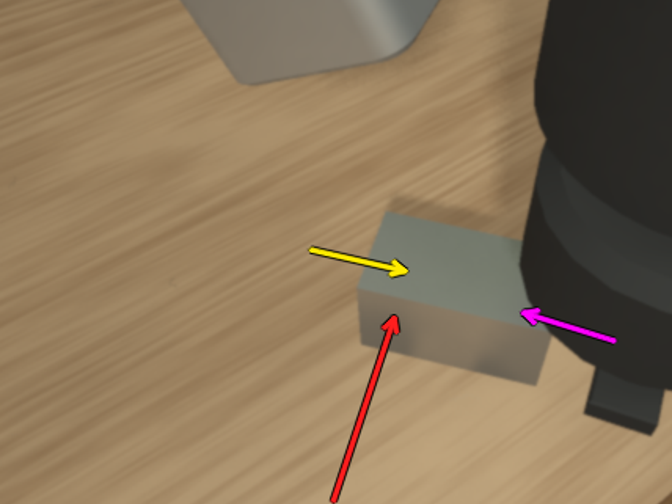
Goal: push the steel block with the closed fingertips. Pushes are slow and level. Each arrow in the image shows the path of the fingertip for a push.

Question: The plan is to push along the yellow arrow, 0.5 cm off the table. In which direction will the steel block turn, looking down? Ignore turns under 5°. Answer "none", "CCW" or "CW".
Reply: CW
